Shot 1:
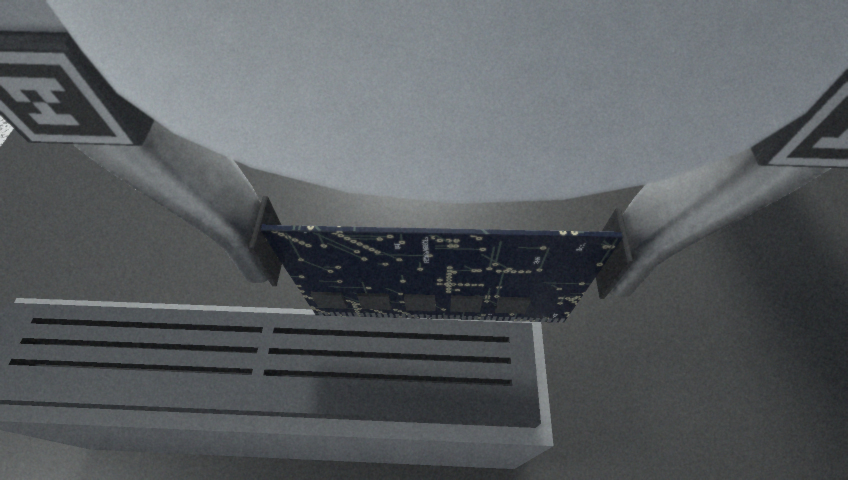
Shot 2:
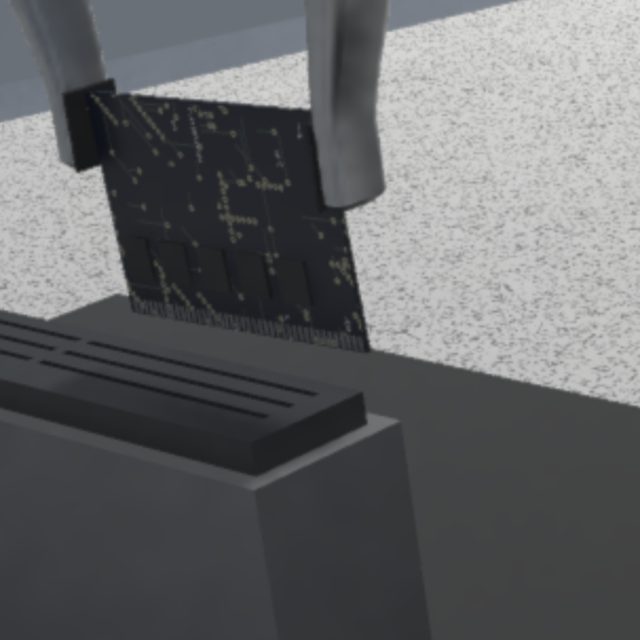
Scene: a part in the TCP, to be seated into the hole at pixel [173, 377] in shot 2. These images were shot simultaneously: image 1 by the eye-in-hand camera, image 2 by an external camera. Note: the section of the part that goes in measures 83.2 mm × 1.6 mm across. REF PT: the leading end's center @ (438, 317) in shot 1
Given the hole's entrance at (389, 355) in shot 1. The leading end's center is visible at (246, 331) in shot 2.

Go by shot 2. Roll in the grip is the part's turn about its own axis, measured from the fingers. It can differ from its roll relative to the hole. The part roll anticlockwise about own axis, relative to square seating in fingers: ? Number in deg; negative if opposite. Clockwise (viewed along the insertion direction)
0
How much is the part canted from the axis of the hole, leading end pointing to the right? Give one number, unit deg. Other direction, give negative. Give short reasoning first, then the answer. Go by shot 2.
Leading end at (246, 331)
50 mm back along its center line: (204, 125)
If it were straight, that would be at (213, 123)
The difference has a component of 9.4 px to the left
At about 4.45 px/mm, that's 9.4 / 4.45 = 2.1 mm
Its back end leans asin(2.1 / 50) = 2° that way, so its leading end points to the right
Answer: 2
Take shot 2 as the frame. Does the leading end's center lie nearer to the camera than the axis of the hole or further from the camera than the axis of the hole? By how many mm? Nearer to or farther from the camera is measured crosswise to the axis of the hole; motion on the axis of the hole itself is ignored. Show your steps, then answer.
Shot 2: leading end at (246, 331), hole at (173, 377)
Shot 1: leading end at (438, 317), hole at (389, 355)
Let g be the gap along the axis, d the offset away from shot 2's camera, and s the offset to the right in shot 2
s ≈ 18.5 mm
In shot 2 it looks 7.8 mm out along the axis: 0.95 g + 0.32 d - 0.01 s = 7.8
In shot 1 it looks 8.6 mm out along the axis: 0.31 g + 0.77 d + 0.56 s = 8.6
Solving: g = 10.6 mm, d = -6.6 mm
Answer: nearer, 6.6 mm
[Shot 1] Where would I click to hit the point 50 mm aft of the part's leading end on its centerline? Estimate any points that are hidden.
(438, 243)
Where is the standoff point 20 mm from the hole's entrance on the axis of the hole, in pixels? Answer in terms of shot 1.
(384, 335)
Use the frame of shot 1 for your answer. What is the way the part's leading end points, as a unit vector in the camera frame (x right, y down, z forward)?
[0.03, 0.50, 0.86]
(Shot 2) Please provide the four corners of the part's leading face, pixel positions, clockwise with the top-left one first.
(137, 313), (142, 311), (365, 350), (360, 352)
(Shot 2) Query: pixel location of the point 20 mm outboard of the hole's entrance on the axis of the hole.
(159, 297)
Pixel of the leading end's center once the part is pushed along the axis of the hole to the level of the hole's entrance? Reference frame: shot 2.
(253, 373)
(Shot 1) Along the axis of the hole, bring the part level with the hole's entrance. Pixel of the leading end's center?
(437, 328)
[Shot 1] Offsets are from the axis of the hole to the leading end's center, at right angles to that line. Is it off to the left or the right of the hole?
right
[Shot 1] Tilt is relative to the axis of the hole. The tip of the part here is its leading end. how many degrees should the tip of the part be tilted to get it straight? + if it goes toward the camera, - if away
+2°
